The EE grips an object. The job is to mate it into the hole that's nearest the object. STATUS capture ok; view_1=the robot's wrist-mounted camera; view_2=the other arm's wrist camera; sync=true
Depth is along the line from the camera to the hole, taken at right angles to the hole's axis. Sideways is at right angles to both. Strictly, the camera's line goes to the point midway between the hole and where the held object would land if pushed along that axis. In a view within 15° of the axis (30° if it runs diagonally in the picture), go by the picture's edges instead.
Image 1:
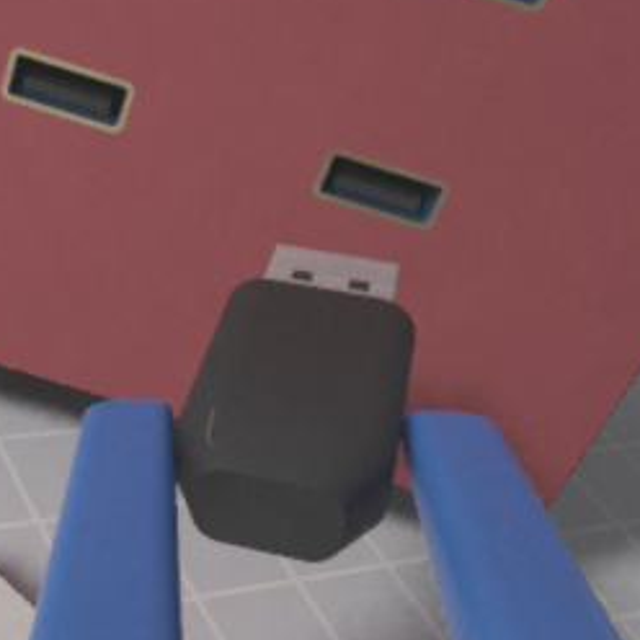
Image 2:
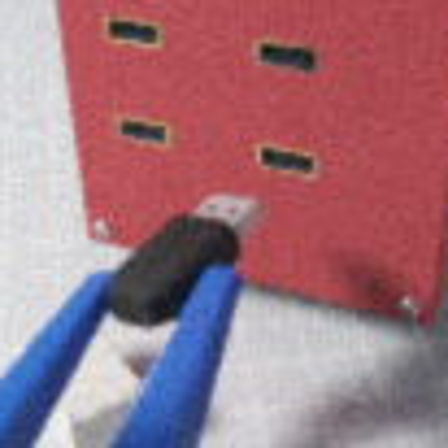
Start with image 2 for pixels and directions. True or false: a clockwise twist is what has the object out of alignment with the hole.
False
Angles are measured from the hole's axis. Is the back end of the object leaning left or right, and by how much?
Left, 8°
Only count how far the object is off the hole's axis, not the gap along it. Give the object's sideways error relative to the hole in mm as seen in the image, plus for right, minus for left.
-2.9 mm
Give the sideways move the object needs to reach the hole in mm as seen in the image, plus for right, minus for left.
+2.9 mm
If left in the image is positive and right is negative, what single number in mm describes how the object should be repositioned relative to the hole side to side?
-2.9 mm
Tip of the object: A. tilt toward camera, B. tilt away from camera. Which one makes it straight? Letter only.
B
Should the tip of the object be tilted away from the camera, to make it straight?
Yes
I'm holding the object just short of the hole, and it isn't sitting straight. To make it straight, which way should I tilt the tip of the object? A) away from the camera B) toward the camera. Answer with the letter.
A
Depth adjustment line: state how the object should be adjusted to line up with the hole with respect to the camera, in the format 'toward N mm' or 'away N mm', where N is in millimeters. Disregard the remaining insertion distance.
toward 4.5 mm
